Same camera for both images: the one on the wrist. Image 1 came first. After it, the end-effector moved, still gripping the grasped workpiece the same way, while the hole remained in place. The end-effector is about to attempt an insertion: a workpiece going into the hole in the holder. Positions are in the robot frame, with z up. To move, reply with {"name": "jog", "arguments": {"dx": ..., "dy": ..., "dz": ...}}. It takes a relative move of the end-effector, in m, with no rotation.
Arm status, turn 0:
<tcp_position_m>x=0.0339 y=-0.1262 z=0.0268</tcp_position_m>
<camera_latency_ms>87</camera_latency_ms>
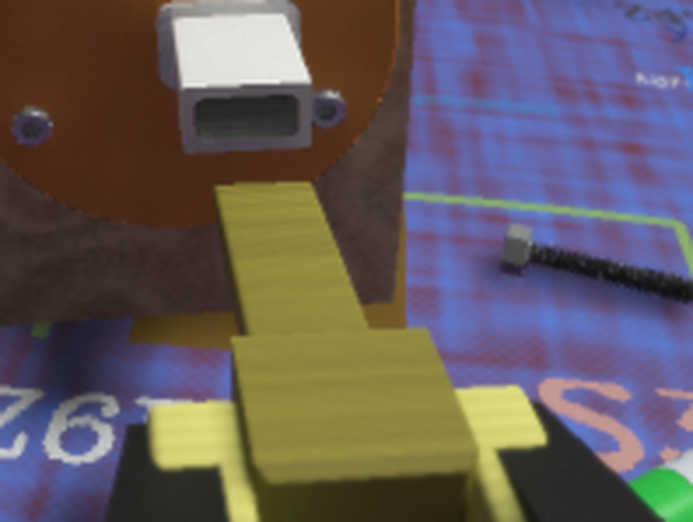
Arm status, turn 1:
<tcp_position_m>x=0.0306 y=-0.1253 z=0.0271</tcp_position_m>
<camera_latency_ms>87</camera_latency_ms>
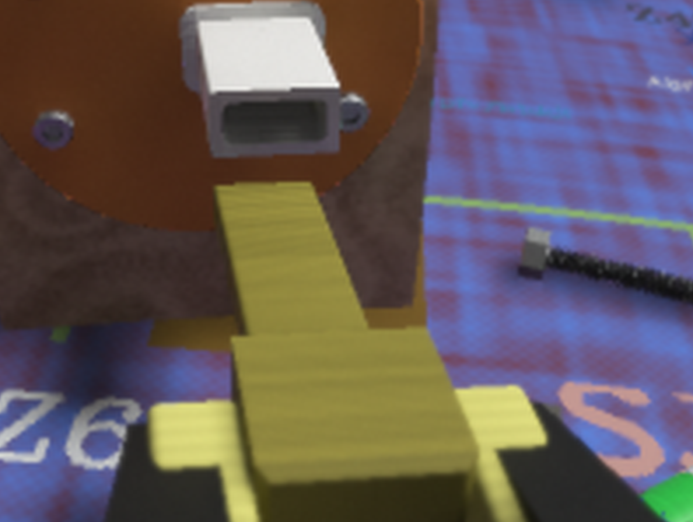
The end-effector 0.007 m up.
{"name": "jog", "arguments": {"dx": 0.0000, "dy": 0.0000, "dz": 0.0070}}

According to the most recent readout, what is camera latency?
87 ms
